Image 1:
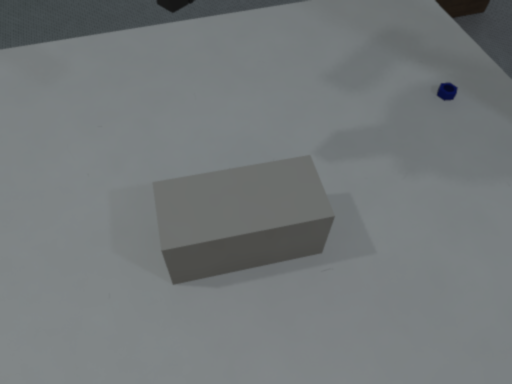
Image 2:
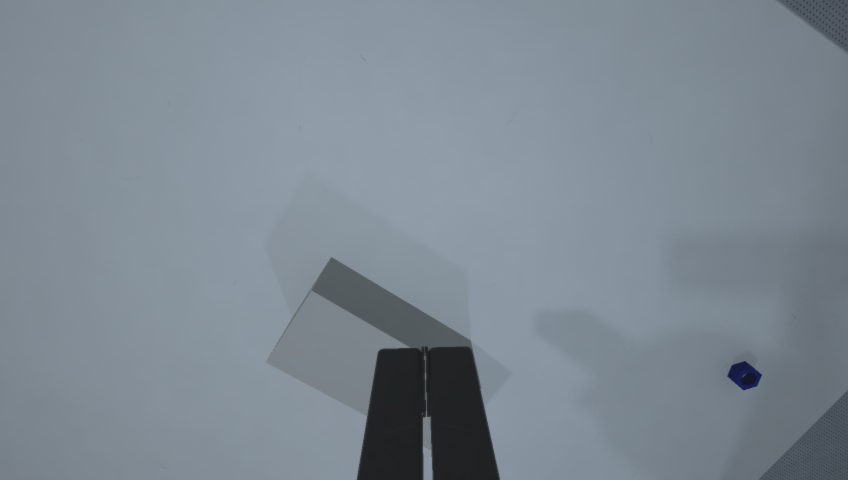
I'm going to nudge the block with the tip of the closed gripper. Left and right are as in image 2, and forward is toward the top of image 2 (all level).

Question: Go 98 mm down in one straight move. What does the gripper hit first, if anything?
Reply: Nothing
